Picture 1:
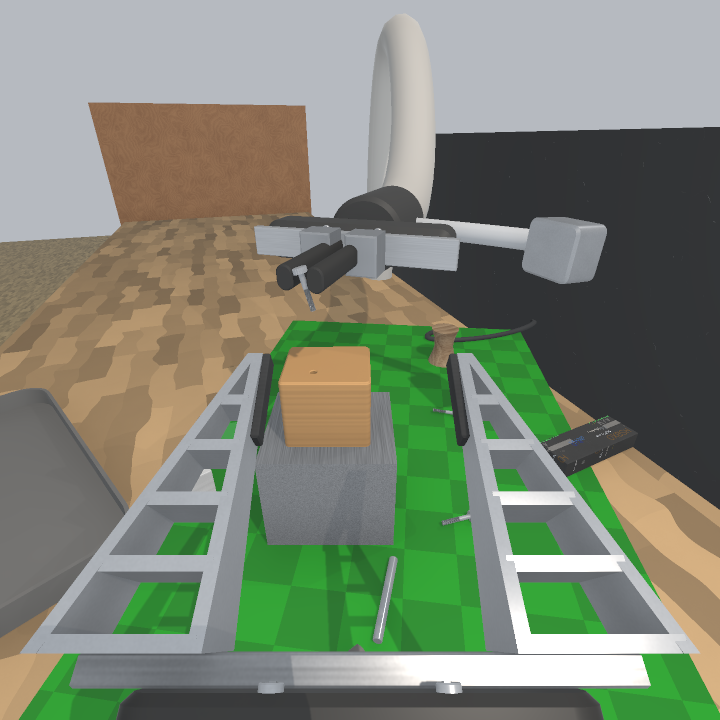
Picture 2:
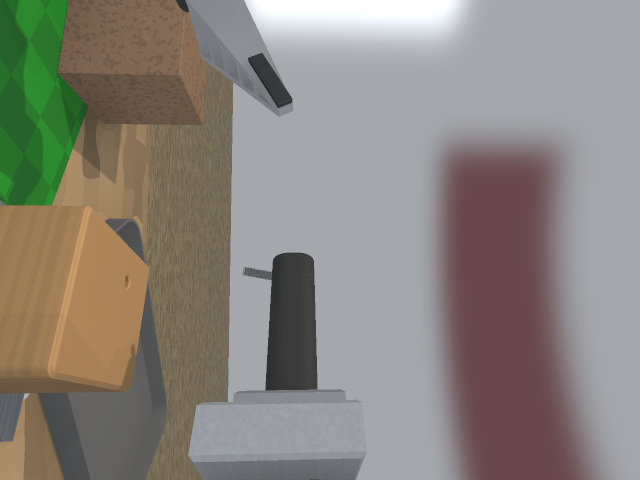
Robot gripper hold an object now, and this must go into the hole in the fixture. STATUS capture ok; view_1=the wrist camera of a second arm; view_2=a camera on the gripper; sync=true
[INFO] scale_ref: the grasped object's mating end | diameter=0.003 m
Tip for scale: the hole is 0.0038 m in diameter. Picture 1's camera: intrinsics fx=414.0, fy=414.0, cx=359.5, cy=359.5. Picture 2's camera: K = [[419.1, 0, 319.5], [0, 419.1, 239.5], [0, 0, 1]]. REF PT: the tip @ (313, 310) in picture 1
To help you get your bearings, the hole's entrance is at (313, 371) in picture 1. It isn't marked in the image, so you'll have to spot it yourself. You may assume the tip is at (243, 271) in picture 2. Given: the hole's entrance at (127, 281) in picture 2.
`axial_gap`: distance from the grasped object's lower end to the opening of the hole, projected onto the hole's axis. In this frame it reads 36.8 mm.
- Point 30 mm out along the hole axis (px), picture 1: (309, 321)
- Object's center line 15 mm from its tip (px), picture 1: (303, 281)
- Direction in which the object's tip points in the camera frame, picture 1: [0.27, 0.89, 0.36]
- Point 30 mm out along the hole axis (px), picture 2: (222, 281)
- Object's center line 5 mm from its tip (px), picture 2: (258, 273)
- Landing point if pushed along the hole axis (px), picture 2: (126, 271)
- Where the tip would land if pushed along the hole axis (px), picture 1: (317, 374)
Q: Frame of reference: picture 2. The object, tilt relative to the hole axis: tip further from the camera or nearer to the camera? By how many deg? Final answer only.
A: 13 degrees nearer
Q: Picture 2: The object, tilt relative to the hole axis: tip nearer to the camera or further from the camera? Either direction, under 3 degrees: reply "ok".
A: Nearer
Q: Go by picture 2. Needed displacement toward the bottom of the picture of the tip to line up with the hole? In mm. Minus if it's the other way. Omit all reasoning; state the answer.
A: 3.3
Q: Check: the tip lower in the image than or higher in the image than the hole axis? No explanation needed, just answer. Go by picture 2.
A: Higher
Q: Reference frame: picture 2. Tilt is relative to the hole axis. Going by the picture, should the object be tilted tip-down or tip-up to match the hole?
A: tip-down
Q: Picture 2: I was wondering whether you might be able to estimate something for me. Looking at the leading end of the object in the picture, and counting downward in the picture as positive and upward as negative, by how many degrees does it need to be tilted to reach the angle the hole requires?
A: +10°
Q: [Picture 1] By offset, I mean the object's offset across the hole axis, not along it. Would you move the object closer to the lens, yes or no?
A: No
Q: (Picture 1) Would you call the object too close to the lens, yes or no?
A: Yes
